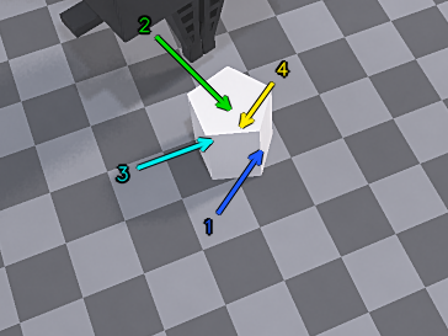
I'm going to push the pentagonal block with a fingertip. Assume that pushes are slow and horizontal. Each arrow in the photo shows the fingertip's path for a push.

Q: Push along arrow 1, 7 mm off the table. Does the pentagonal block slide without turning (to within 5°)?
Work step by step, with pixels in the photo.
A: The push goes from (218, 212) to (260, 152).
In the photo, it goes mostly up.
The center of mass is at (232, 126). Projected to the push's height, it's at (234, 141).
The push's line passes right of the center of mass.
Pushing up, right of the center of mass, turns it counterclockwise.
Answer: No
